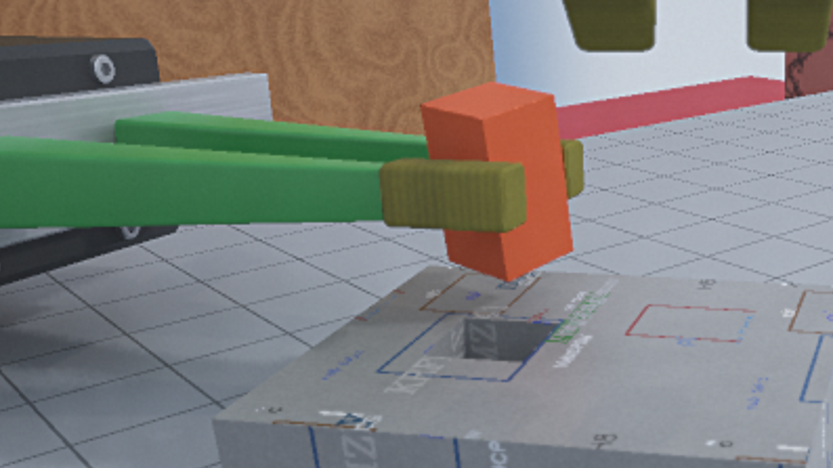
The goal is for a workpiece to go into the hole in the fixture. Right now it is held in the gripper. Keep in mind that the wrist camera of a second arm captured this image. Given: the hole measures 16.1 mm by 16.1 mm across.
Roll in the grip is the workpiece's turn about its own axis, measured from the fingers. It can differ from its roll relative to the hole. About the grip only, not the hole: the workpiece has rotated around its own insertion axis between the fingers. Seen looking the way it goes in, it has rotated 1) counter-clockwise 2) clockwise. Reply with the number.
2

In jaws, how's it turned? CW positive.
+28°

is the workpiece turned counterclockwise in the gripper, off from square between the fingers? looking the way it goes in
no

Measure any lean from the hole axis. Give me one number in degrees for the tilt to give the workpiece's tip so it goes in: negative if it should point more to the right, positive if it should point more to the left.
+3°

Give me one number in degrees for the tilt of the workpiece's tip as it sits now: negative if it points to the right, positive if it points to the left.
-3°

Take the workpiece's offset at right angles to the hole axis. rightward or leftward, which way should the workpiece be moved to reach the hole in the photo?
leftward

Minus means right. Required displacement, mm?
4 mm

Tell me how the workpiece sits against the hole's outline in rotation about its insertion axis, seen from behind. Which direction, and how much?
Clockwise, 28 degrees

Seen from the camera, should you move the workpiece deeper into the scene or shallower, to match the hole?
Shallower

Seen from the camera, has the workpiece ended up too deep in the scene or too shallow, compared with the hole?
Too deep

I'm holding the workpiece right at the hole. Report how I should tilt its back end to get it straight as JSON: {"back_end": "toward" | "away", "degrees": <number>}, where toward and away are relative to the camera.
{"back_end": "away", "degrees": 6}
